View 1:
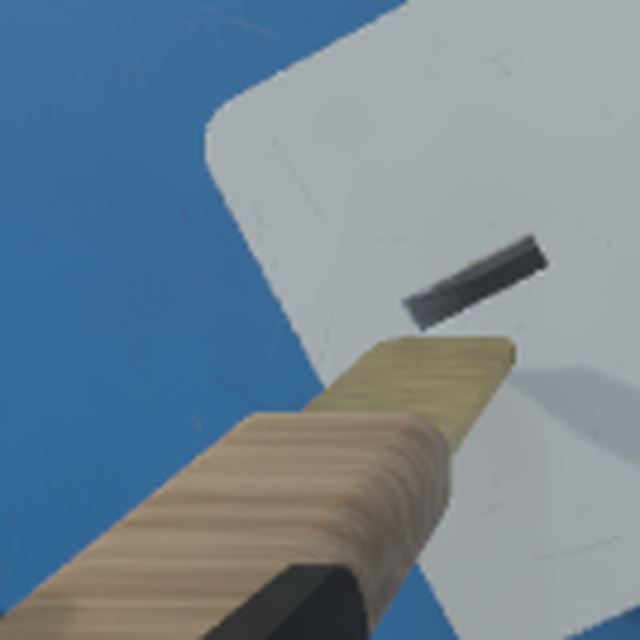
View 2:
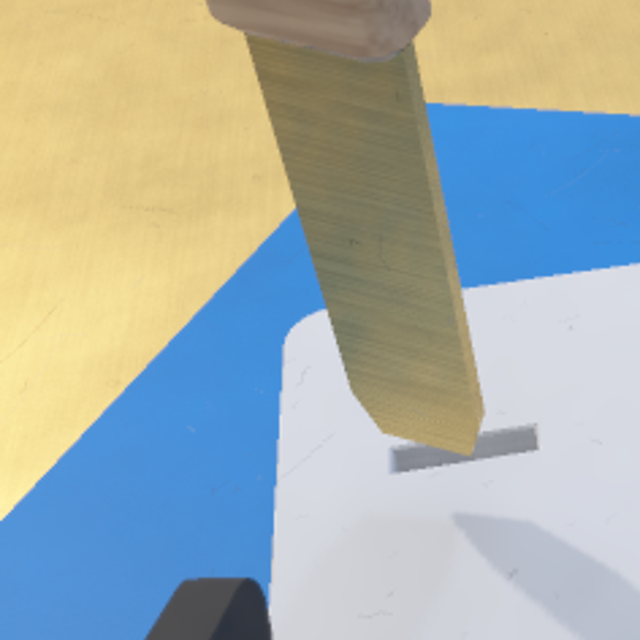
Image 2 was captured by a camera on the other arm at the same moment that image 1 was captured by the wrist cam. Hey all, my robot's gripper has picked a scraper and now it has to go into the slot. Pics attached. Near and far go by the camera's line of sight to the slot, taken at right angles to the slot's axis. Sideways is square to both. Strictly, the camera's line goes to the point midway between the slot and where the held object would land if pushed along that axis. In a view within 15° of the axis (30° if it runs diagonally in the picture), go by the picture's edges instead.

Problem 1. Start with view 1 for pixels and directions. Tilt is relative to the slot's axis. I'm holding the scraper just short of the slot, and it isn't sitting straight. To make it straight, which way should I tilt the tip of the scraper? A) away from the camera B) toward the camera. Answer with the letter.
B
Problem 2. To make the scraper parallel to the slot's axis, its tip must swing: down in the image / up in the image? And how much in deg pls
Down, 5.9°
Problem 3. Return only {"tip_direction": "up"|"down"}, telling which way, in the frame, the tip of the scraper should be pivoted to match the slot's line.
{"tip_direction": "down"}
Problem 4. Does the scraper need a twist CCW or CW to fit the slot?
It needs a 28.2° twist CCW.
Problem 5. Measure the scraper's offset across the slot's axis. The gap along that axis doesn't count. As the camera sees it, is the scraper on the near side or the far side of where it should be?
the far side
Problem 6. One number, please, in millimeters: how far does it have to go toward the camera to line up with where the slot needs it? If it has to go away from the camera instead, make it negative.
+3.1 mm
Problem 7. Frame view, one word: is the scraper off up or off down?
down
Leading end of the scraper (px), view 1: [457, 340]
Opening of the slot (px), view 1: [475, 284]
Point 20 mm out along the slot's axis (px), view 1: [432, 299]
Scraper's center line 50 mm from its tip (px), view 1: [375, 433]
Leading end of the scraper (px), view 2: [427, 441]
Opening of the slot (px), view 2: [464, 448]
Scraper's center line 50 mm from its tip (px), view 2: [352, 137]
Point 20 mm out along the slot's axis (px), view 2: [432, 339]
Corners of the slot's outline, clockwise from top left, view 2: [391, 448], [534, 425], [537, 448], [392, 471]
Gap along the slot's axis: 7.4 mm
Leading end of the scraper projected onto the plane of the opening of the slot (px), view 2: [440, 480]
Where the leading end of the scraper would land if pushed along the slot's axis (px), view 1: [472, 333]
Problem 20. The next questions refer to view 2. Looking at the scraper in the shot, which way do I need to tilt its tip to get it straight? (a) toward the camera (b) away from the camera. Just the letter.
a
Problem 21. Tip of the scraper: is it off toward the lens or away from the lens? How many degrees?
Away from the lens, 6.8°
